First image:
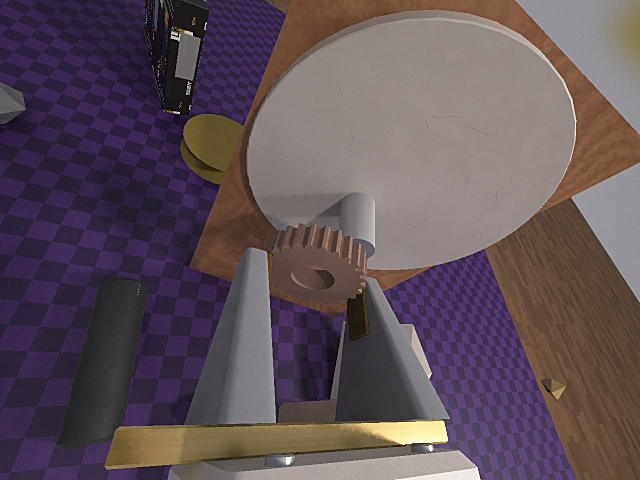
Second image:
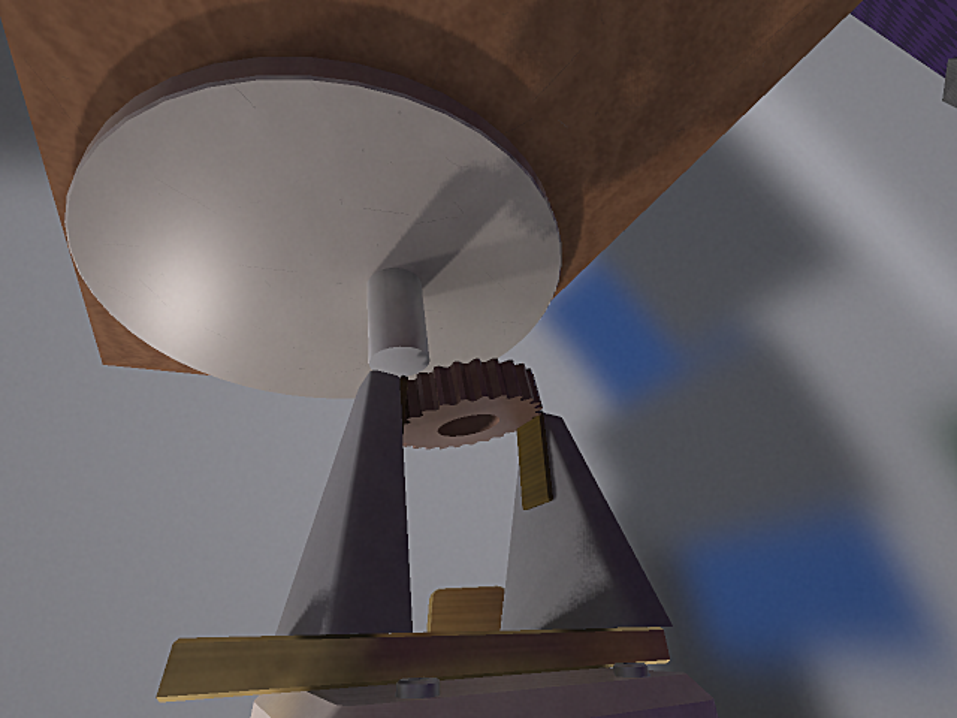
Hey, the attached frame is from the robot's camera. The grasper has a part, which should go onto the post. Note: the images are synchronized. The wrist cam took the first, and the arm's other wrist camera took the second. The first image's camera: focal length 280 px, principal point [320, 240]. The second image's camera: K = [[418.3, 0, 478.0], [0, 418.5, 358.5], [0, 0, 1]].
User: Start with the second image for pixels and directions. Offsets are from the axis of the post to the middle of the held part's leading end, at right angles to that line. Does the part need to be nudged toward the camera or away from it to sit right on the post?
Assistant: Toward it

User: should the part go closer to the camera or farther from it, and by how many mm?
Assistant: closer to the camera, 4 mm

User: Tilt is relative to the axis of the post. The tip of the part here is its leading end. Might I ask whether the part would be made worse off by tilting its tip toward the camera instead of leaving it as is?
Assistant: Yes

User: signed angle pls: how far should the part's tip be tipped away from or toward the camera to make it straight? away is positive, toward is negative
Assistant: +4°

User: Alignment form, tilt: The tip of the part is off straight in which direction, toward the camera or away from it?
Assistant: The tip is off straight by 4° toward the camera.

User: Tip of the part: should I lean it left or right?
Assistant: Right.

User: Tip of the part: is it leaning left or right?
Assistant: Left.

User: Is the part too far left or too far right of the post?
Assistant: right
